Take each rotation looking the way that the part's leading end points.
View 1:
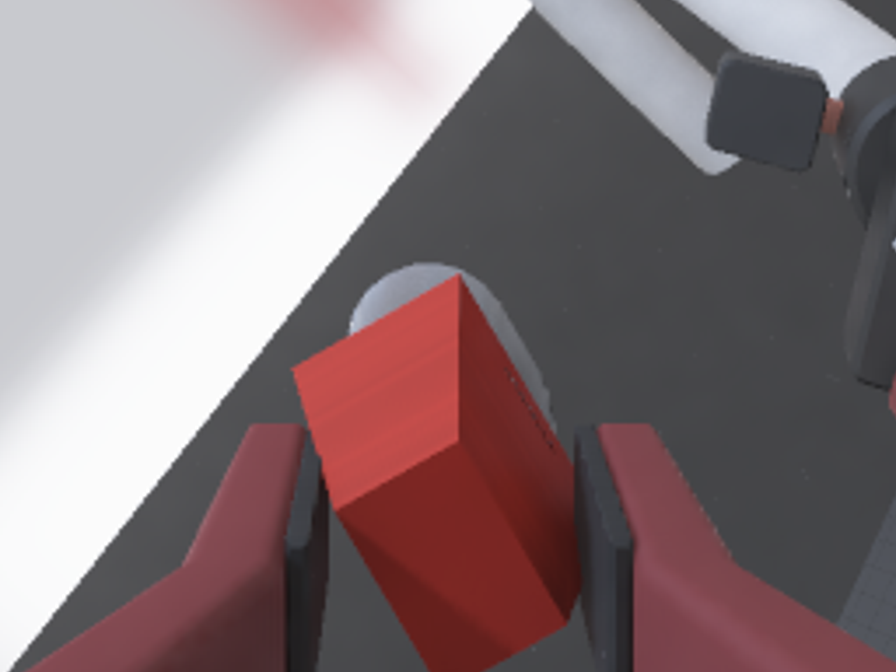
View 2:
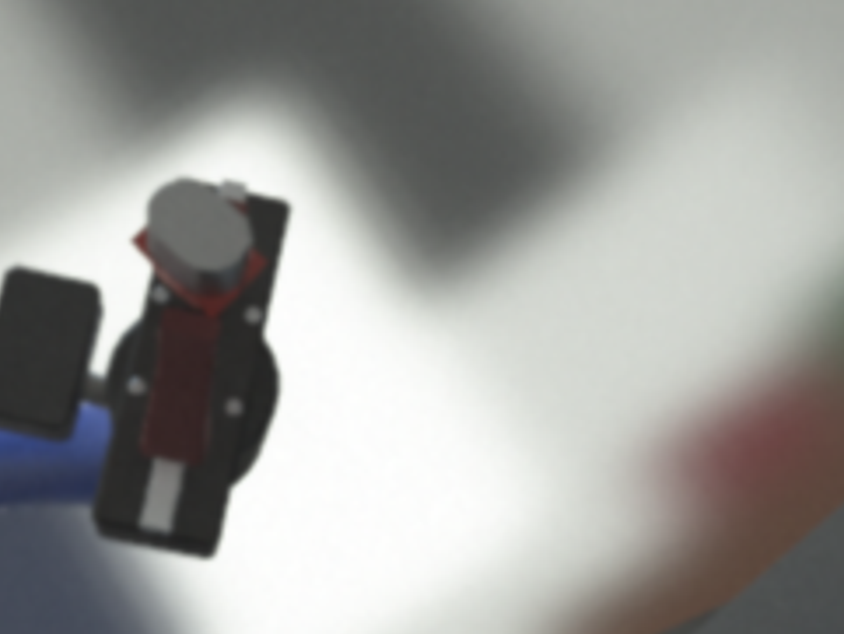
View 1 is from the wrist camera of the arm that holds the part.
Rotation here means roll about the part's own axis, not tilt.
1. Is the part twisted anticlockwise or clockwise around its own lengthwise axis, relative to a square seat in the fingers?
anticlockwise
